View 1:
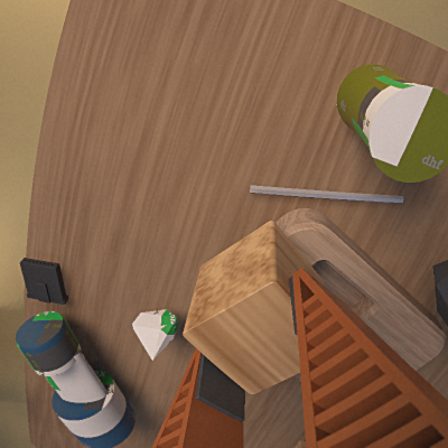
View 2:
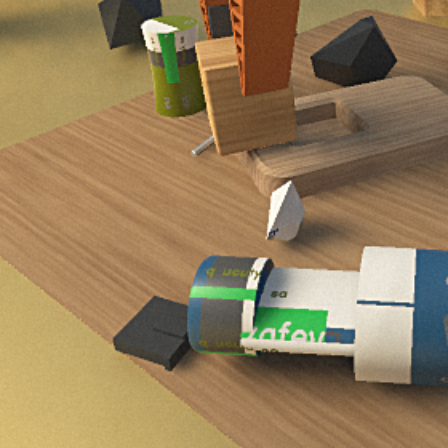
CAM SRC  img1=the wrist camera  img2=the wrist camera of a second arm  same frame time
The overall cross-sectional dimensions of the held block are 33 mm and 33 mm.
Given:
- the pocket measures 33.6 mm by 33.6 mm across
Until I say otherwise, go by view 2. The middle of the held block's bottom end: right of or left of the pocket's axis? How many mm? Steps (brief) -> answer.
Leading end at (253, 130), pocket at (316, 119)
Gap along the axis ≈ 2.8 mm
Pushed straight in, it lands at (253, 136)
Its miss has a component of 64.1 px left
Scale that way ≈ 2.29 px/mm
Offset = 64.1 / 2.29 = 28.0 mm
Answer: Left, 28.0 mm
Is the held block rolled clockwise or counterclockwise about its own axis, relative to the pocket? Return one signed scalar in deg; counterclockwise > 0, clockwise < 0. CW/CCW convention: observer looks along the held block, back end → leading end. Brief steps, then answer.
Across its leading end, its midline runs from (214, 138) to (290, 122)
Matched to the pocket, that would run from (215, 141) to (289, 120)
So it's rolled about 8° clockwise
Answer: -8
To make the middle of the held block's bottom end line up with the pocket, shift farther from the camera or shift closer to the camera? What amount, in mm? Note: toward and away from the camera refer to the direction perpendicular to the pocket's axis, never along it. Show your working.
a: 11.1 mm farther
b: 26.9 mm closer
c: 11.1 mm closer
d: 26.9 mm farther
View 2: leading end at (253, 130), pocket at (316, 119)
View 1: leading end at (262, 275), pocket at (318, 310)
Let g be the gap along the axis, d the offset away from view 2's camera, and s the offset to the right in view 2
s ≈ -28.0 mm
In view 2 it looks -3.4 mm out along the axis: 0.89 g + 0.46 d + 0.02 s = -3.4
In view 1 it looks -17.5 mm across the axis (right is positive): 0.97 d + 0.24 s = -17.5
Solving: g = 2.6 mm, d = -11.1 mm
Answer: a
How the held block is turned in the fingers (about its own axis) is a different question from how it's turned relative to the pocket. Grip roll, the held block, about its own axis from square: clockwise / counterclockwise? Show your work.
Across its leading end, its midline runs from (214, 138) to (290, 122)
Square in the fingers, that would run from (215, 141) to (289, 120)
So it's rolled about 8° clockwise
Answer: Clockwise
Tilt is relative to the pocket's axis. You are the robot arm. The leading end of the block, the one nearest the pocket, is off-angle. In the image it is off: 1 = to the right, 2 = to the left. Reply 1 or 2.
1
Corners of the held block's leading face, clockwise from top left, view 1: (198, 266), (272, 218), (325, 282), (254, 323)
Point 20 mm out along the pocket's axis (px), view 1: (325, 345)
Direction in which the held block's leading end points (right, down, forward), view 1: [-0.01, -0.26, 0.97]
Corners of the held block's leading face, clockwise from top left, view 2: (209, 121), (282, 107), (299, 139), (219, 157)
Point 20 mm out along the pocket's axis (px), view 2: (315, 79)
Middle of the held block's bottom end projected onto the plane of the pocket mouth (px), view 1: (262, 271)
